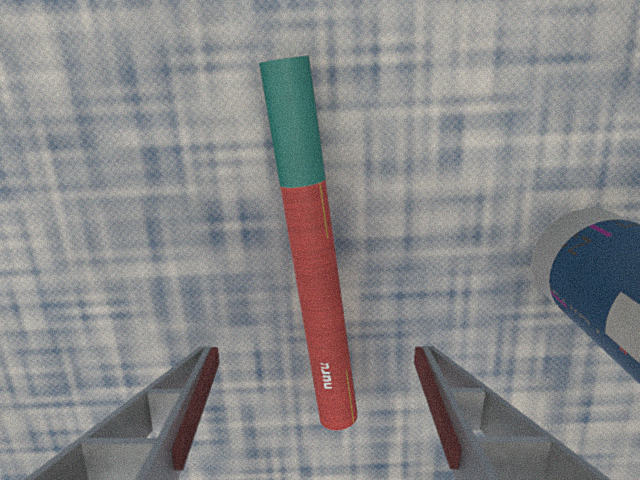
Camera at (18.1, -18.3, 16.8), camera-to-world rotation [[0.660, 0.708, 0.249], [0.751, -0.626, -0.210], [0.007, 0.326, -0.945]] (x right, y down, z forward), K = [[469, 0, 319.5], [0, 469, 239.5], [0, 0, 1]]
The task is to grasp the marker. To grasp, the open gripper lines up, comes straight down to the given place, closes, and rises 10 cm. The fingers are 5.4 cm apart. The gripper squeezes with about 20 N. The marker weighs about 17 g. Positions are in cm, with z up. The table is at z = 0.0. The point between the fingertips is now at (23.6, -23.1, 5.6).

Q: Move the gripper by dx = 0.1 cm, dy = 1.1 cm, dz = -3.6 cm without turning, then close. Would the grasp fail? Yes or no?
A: Yes
